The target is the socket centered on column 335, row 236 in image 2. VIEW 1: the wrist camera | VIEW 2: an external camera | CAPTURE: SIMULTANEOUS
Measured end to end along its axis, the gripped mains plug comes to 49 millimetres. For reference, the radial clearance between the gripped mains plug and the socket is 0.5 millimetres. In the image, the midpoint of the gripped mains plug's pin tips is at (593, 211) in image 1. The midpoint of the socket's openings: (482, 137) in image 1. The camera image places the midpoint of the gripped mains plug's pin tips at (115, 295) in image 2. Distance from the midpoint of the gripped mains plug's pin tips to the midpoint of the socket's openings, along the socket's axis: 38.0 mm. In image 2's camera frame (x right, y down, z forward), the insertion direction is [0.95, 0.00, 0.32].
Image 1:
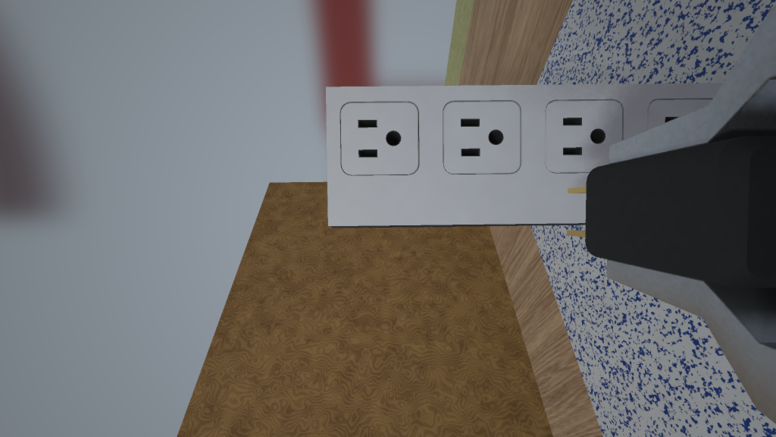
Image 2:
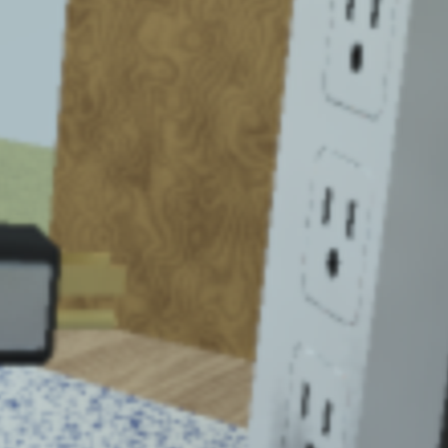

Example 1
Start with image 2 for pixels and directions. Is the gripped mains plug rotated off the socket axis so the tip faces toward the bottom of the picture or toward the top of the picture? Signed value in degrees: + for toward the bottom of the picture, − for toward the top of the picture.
0
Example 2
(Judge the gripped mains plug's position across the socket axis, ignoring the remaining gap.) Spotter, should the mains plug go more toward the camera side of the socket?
Yes
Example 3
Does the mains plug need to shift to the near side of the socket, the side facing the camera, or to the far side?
near
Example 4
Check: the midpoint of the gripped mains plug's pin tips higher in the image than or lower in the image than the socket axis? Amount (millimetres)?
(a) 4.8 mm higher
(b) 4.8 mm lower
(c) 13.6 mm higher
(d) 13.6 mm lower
d
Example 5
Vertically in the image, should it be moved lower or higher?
Higher
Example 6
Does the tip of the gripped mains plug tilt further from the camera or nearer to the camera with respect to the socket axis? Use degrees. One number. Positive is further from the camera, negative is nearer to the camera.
0
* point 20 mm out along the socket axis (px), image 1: (499, 123)
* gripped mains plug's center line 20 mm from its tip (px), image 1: (651, 212)
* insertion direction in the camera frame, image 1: [-0.01, -0.02, 1.00]
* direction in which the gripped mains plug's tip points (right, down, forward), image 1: [-0.01, -0.02, 1.00]
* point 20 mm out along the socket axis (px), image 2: (249, 234)
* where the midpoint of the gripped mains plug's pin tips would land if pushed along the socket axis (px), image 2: (271, 296)
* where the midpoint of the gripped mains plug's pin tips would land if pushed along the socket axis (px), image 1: (532, 211)
